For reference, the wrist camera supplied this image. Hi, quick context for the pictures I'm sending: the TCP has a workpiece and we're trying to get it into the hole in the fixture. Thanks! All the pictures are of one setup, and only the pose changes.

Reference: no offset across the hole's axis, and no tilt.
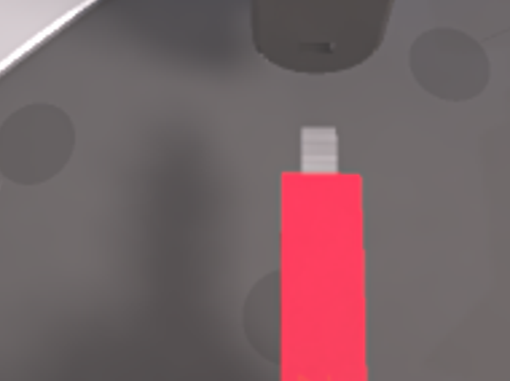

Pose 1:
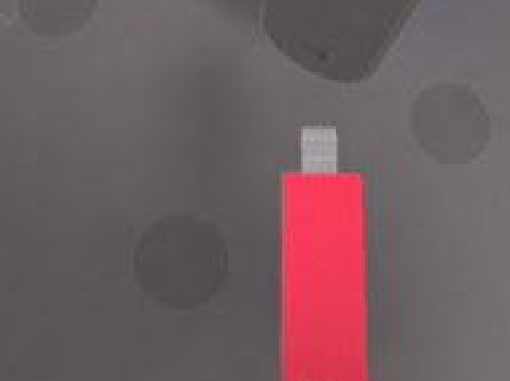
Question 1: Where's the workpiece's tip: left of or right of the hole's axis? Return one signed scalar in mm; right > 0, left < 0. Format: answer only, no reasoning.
6
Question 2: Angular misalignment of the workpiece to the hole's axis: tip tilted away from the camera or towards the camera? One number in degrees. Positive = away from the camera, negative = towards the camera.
10.1
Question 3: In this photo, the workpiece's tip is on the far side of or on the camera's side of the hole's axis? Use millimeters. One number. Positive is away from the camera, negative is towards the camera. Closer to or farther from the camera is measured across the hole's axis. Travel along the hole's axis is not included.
-3
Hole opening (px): [311, 49]

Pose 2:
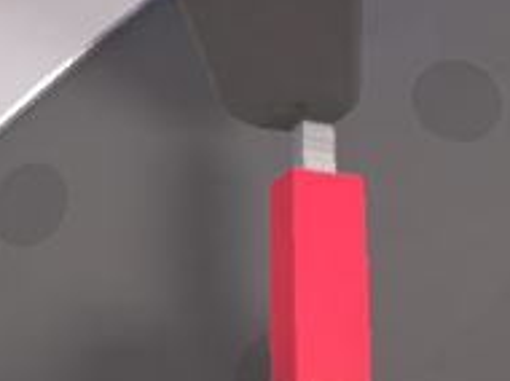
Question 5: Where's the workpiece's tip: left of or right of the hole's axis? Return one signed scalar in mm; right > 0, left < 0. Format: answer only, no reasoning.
3
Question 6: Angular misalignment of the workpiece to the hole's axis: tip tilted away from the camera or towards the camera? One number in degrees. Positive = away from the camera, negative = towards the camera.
-2.3
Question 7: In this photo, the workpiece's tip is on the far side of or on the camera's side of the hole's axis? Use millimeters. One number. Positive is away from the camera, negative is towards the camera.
1
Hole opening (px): [287, 108]

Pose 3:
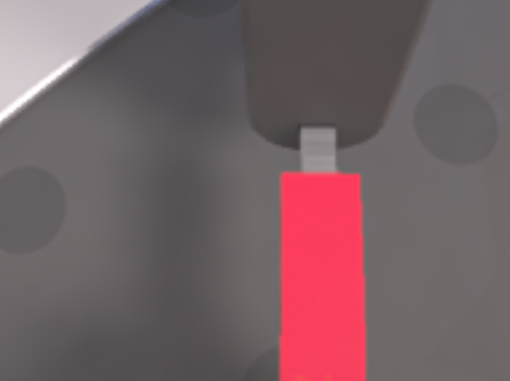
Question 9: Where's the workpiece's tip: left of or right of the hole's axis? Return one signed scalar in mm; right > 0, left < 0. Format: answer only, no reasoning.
0
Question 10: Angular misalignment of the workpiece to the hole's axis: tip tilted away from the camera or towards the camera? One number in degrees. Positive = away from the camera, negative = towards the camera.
0.1
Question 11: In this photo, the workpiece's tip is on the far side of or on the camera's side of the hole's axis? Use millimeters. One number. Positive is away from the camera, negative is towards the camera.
0
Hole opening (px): [316, 129]

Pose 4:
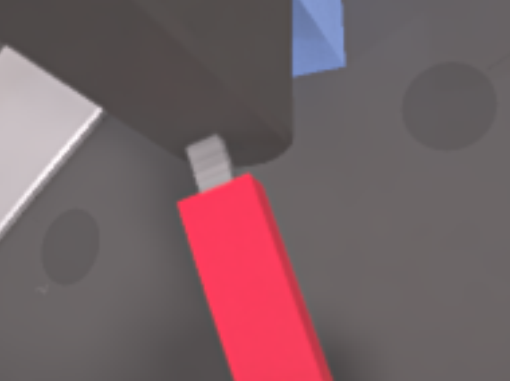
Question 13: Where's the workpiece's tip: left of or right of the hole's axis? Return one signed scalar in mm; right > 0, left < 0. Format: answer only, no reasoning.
-2
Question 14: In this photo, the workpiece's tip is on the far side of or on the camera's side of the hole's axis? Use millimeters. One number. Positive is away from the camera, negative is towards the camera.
-3
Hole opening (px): [226, 148]

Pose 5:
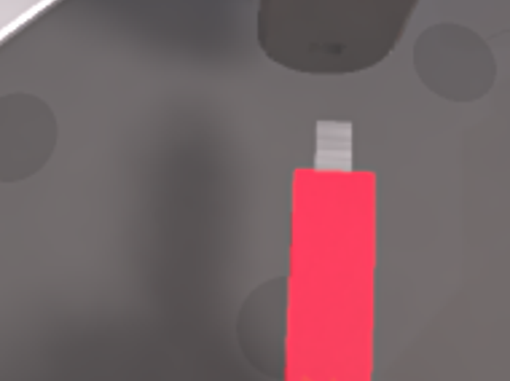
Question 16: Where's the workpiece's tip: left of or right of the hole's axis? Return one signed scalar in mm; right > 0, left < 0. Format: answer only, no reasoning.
1
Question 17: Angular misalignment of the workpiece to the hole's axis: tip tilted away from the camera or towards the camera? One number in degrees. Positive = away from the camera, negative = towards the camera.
-0.2
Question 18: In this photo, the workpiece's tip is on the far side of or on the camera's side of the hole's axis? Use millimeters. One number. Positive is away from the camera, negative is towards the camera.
2
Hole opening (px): [326, 49]
